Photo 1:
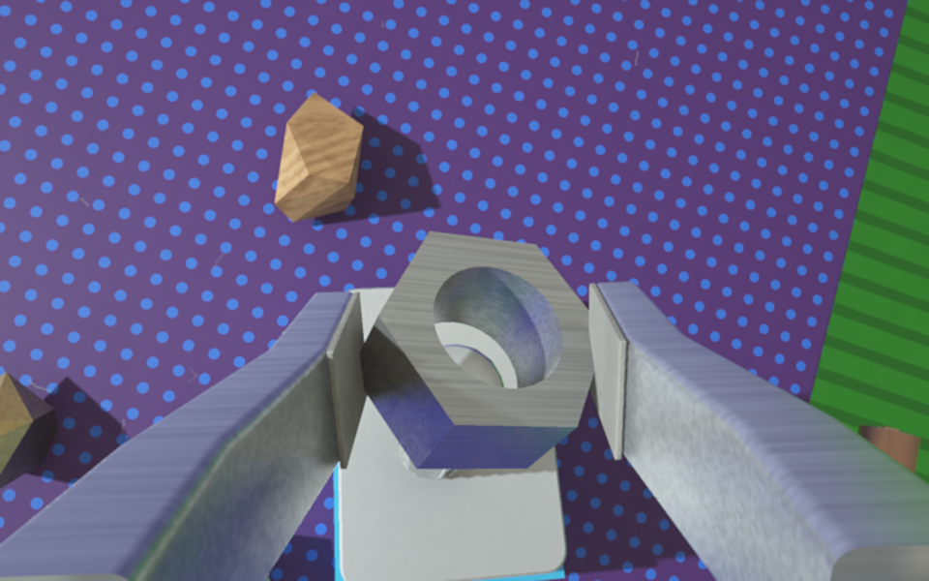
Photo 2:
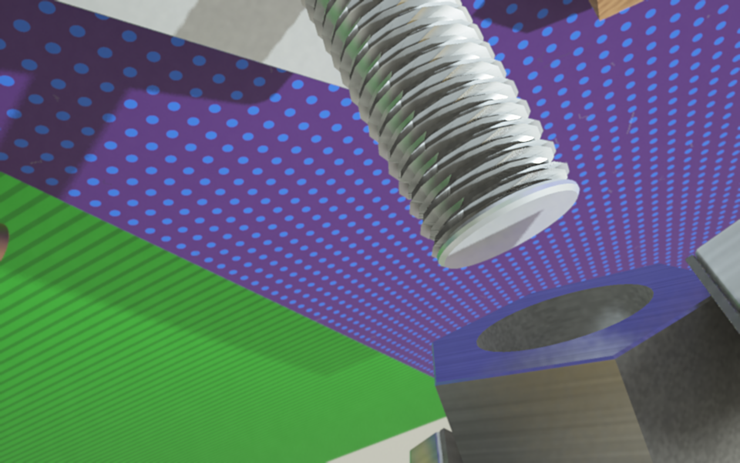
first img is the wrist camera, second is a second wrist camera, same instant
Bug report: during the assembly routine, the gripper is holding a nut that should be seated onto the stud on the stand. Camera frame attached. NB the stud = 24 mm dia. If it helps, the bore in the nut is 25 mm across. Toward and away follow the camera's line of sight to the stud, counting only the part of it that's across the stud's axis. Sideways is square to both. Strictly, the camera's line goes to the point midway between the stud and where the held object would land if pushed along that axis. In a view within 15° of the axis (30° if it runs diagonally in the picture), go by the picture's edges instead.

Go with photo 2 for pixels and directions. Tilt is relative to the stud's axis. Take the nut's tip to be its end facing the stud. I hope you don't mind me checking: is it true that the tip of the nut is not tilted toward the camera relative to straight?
No
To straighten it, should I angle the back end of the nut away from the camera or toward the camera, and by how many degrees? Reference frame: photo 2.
Toward the camera, 18 degrees
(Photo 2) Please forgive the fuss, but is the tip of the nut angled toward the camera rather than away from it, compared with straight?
Yes
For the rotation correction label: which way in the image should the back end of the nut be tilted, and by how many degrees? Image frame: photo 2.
Right, 10°
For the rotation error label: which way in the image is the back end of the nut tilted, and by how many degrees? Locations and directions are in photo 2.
Left, 10°
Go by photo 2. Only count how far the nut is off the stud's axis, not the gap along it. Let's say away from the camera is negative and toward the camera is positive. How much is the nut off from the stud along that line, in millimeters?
-0.9 mm
